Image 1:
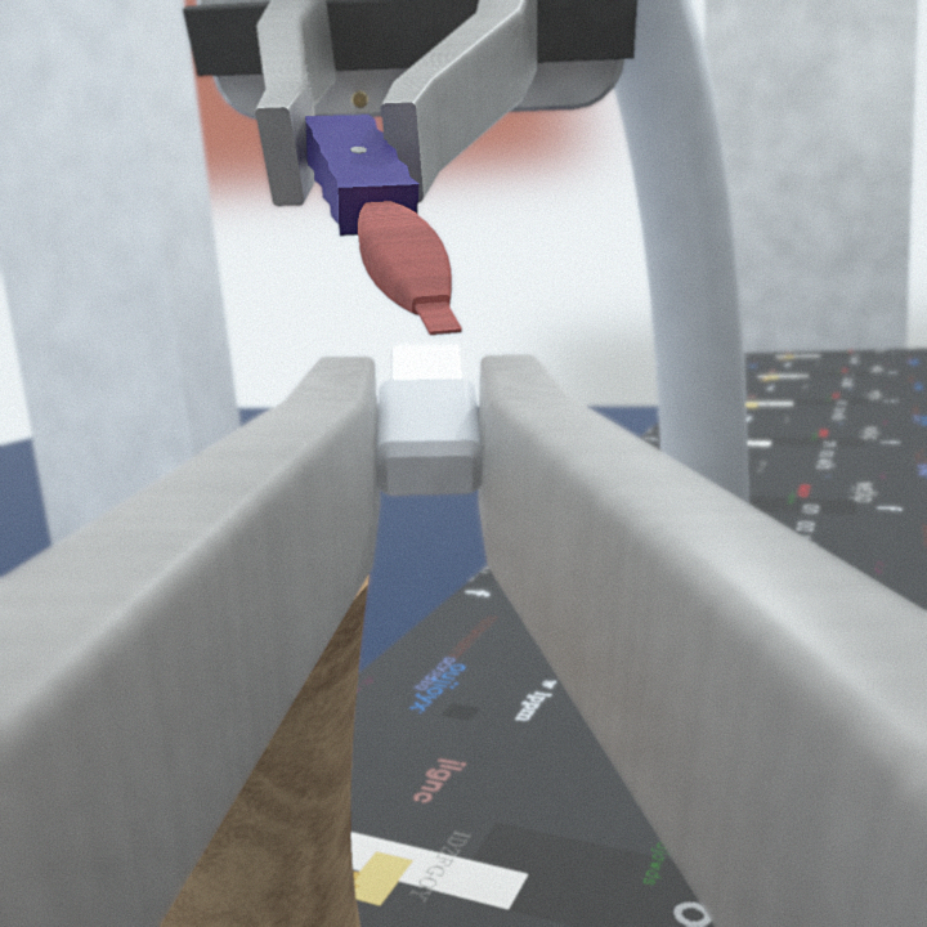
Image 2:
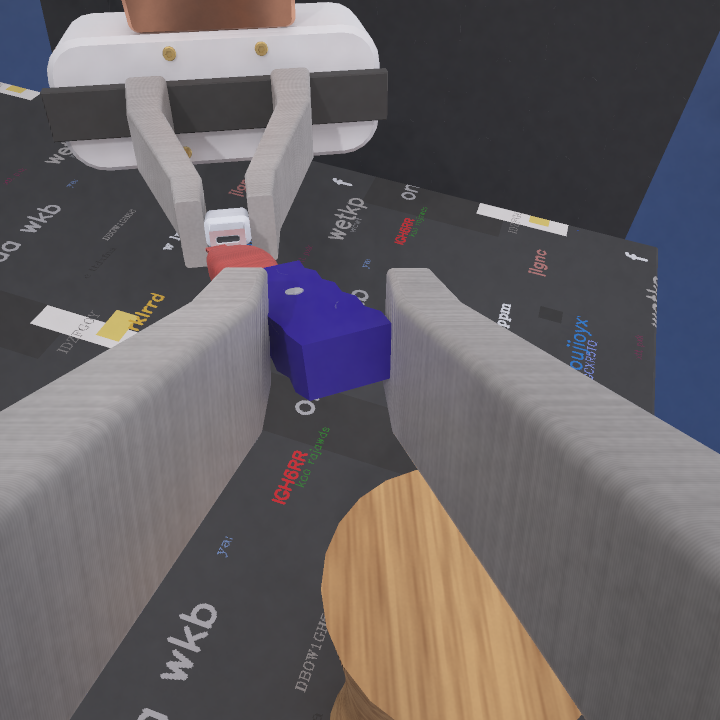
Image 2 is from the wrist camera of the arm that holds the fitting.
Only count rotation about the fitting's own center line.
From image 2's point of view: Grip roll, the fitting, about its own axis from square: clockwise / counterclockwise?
counterclockwise
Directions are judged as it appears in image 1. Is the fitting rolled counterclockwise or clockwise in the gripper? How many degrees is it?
clockwise, 7.4°
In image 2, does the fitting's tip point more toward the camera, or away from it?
away
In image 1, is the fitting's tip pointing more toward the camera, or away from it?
toward
